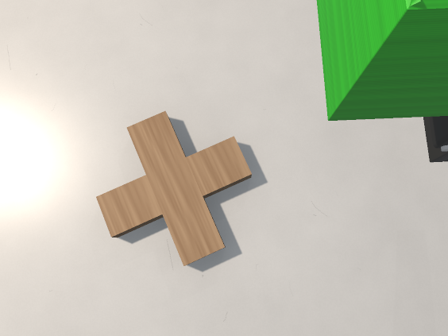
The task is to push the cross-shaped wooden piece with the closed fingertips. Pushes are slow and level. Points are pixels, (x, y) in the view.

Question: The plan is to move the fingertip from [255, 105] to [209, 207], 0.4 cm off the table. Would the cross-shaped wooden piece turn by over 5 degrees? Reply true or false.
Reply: true
